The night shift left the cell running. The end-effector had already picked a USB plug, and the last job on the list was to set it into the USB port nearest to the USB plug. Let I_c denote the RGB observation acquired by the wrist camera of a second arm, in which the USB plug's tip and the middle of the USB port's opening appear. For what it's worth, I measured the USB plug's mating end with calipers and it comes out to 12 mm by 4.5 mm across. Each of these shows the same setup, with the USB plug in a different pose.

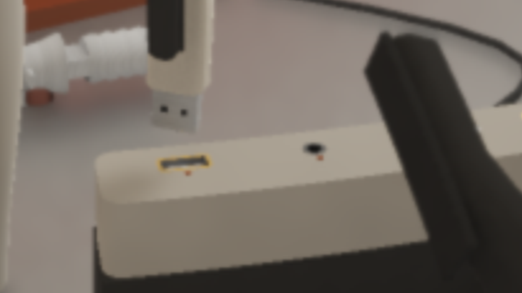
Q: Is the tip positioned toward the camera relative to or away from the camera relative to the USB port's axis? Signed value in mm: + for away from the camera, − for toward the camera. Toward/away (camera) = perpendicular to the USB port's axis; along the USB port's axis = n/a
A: 1.9

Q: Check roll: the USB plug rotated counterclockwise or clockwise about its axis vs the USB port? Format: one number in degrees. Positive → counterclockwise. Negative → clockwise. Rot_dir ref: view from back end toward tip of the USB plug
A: -28

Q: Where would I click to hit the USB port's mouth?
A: (184, 162)

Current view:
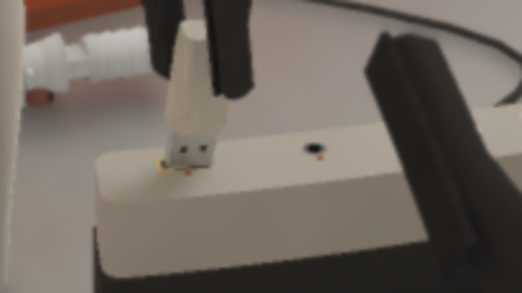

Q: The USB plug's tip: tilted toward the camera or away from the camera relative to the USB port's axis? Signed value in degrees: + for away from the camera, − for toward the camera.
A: 4

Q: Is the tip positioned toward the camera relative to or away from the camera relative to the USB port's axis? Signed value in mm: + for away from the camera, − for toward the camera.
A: -1.1

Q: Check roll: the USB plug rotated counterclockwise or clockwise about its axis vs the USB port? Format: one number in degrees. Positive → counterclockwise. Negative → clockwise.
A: 6

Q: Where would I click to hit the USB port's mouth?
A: (184, 162)

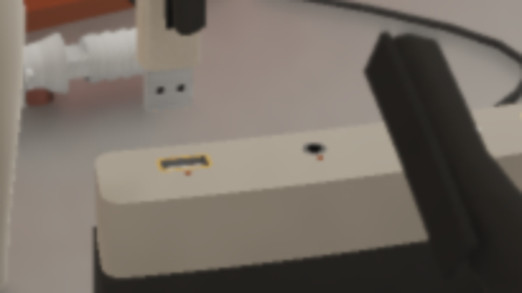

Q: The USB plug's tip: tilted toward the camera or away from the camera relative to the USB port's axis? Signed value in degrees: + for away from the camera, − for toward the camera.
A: -5

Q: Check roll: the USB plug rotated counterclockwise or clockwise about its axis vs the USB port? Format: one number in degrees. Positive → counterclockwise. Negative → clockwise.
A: 6

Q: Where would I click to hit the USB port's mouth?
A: (184, 162)

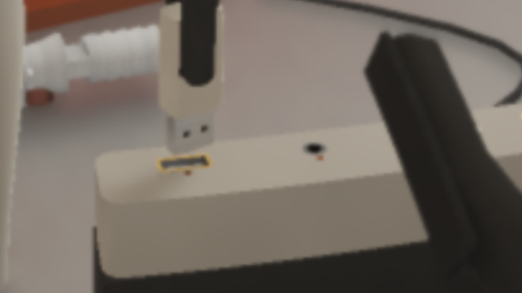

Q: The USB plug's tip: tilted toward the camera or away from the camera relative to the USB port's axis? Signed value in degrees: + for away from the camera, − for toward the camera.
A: 1

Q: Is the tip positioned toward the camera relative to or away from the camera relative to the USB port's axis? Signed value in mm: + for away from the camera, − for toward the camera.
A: -0.4

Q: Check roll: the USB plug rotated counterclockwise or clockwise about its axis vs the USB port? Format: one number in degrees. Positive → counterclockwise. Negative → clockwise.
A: 21

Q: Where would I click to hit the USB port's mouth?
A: (184, 162)
